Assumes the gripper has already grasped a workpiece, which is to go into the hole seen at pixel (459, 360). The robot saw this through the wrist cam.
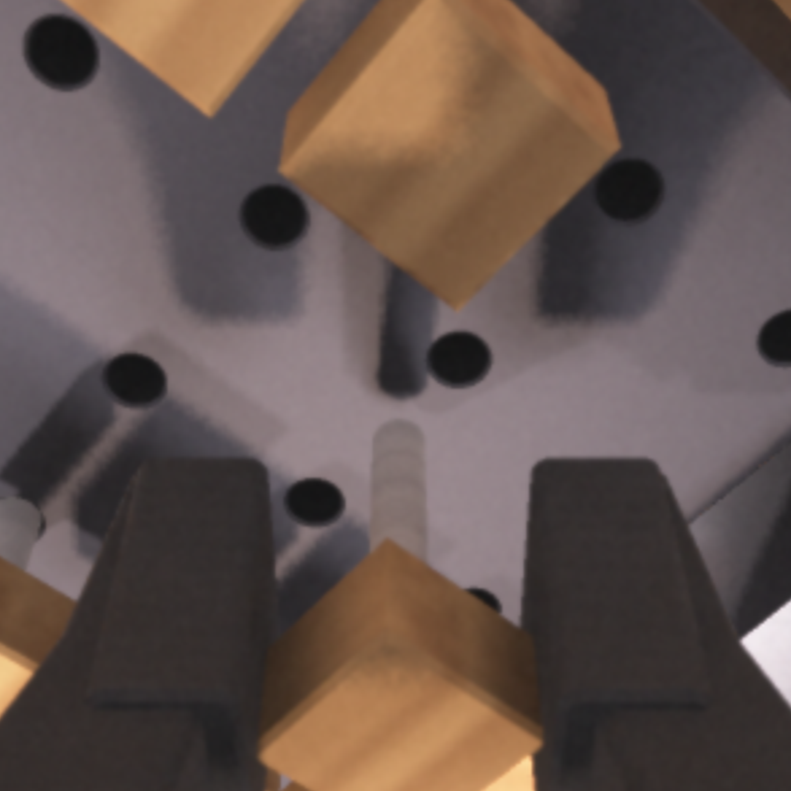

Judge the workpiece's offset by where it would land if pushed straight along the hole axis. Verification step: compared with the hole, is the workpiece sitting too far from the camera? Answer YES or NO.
YES
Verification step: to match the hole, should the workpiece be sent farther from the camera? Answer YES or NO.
NO
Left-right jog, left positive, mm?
-5 mm
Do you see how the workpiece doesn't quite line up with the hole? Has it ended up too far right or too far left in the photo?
It's ended up too far left.
